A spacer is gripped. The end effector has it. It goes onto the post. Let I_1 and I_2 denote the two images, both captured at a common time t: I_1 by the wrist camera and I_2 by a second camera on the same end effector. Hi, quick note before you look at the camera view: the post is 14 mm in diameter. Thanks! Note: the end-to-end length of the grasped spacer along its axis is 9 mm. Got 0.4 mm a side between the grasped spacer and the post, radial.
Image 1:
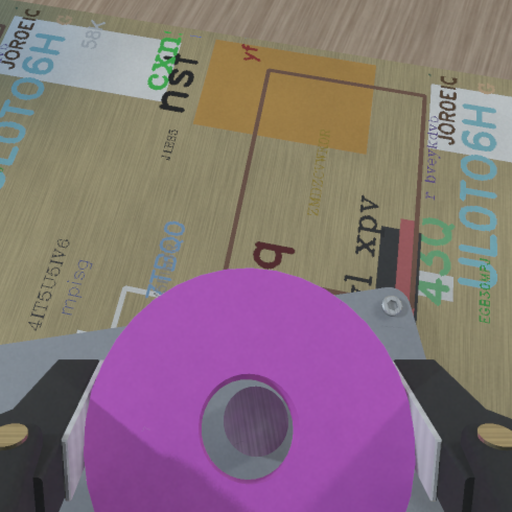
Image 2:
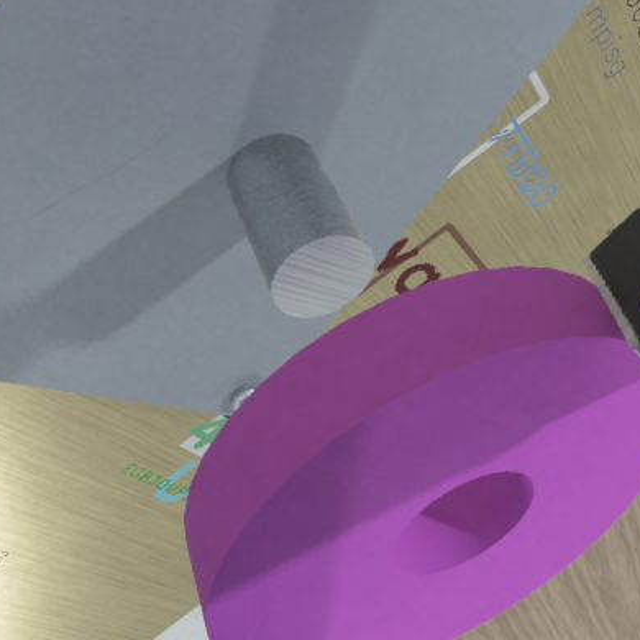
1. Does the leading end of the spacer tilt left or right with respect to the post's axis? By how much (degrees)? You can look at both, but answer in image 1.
0 degrees

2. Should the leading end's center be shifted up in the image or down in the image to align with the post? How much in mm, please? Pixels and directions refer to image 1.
2 mm up
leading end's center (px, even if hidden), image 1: (247, 427)
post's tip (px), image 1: (255, 420)
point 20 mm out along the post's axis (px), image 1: (260, 417)
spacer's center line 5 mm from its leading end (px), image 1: (248, 427)
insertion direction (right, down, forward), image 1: [0.00, 0.41, 0.91]
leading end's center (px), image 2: (425, 446)
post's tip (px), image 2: (324, 277)
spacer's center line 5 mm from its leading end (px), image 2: (446, 487)
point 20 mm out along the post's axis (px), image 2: (382, 396)
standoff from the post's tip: 30 mm
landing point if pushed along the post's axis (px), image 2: (329, 258)
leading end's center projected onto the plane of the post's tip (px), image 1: (243, 429)
